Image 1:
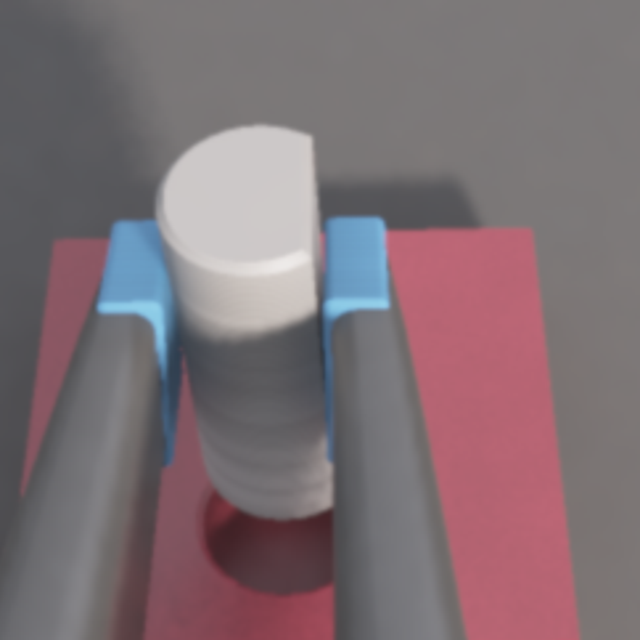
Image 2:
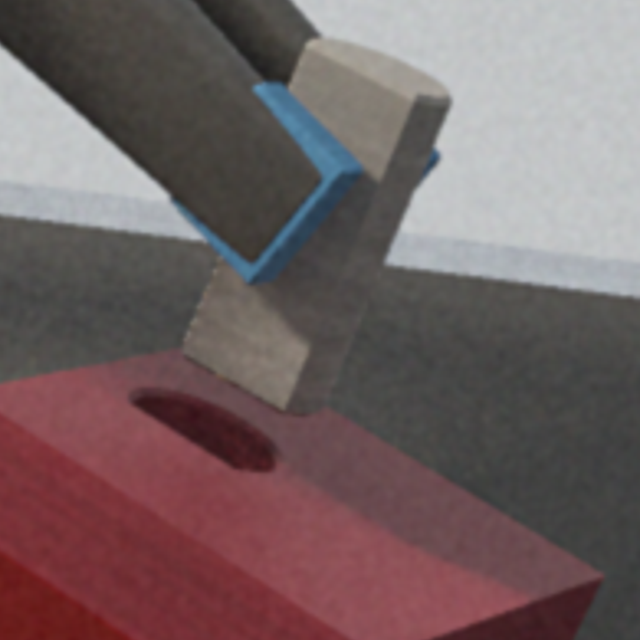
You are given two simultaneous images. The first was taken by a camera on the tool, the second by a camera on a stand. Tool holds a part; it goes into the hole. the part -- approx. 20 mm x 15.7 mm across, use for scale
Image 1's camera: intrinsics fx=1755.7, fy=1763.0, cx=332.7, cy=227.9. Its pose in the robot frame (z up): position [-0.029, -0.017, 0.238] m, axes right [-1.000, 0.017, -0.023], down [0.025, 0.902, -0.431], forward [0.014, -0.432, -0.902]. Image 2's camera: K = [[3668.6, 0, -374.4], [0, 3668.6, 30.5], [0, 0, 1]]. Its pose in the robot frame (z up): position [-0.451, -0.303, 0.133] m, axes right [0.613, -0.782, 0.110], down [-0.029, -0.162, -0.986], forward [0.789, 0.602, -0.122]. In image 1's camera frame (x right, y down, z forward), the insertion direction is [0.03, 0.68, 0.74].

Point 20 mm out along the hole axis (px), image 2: (262,298)
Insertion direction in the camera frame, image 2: [-0.33, 0.90, 0.29]
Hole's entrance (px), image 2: (205,429)
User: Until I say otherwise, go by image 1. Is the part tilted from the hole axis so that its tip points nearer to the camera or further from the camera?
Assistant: Further
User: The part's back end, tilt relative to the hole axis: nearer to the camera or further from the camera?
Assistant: Nearer
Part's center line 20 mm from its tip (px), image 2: (306,247)
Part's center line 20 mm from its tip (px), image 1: (274,349)
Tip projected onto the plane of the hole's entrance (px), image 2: (224,442)
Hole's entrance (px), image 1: (286,516)
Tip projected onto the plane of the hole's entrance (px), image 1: (290,493)
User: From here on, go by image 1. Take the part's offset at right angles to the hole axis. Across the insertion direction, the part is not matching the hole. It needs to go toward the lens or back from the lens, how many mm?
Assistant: Toward the lens, 3.4 mm.
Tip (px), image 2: (250,383)
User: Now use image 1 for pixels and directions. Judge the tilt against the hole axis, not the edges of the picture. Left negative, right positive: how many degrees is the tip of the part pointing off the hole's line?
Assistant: 2°
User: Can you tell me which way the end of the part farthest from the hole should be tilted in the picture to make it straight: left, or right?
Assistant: Right
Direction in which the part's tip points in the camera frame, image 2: [-0.33, 0.91, 0.26]
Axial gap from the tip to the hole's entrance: 9.1 mm
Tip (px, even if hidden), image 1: (287,450)
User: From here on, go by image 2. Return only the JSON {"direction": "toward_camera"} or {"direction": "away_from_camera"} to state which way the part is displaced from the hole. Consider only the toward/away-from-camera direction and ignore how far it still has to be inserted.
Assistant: {"direction": "toward_camera"}
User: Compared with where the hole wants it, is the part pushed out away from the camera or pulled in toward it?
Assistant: Pulled in
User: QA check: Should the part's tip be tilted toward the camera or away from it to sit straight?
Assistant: The tip should be tilted 2° away from the camera.
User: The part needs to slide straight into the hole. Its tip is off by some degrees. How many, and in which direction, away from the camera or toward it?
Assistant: 2 degrees, toward the camera.
